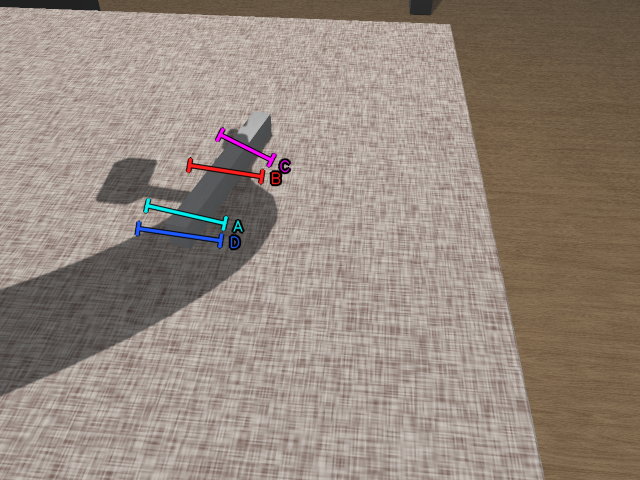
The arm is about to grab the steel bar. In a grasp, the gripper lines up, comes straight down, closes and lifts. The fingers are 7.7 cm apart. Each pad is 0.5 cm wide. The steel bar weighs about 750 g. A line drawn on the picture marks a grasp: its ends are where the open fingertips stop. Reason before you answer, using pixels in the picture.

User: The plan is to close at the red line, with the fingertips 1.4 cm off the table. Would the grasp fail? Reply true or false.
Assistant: Open fingertips: (189, 165) and (261, 176)
Way in: clear.
The fingers overlap it by 1.1 cm from their tips.
Width at the pads: 1.9 cm
Once gripped, the pads press on it head-on.
Weight: about 750 g
Center of mass: (226, 171), 0.1 cm horizontally from the middle of where it's gripped
The pads can hold that.
Answer: false
